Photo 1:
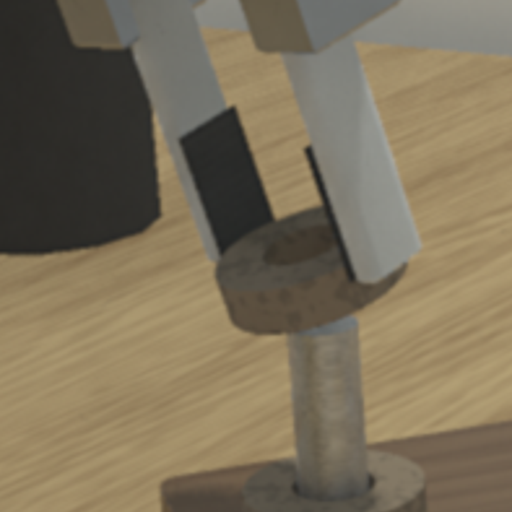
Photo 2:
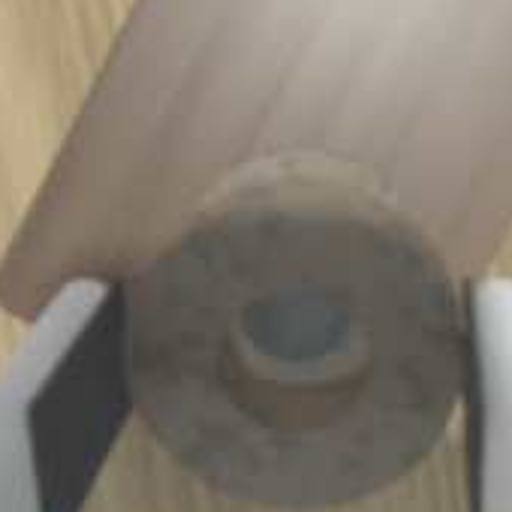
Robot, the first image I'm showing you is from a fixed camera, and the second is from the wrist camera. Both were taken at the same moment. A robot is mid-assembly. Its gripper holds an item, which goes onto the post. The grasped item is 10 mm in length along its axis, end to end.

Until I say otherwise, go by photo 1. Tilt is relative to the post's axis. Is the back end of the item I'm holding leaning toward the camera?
Yes.

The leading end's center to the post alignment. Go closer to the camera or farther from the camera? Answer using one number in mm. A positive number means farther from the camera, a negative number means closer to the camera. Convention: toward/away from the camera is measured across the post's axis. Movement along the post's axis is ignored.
+1.4

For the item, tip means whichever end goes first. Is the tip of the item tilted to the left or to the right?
The tip is tilted to the right.

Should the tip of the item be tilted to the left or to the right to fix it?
The tip should be tilted to the left.

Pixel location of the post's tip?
x=322, y=323

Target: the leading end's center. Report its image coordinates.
x=318, y=288

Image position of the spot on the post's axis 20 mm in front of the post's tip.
x=315, y=230

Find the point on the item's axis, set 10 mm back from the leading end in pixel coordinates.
x=303, y=245

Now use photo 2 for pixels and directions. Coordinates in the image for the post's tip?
x=296, y=306

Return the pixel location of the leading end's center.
x=302, y=326

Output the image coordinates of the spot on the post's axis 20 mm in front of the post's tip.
x=291, y=338

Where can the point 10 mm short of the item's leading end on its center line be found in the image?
x=293, y=364

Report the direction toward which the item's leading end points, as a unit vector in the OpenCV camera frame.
[0.00, -0.33, 0.95]

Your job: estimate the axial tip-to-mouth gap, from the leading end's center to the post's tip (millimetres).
8.1 mm

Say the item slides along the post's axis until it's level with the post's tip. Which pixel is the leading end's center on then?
x=304, y=314

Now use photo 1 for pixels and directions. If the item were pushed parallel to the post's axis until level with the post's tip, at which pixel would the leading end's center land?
x=321, y=326
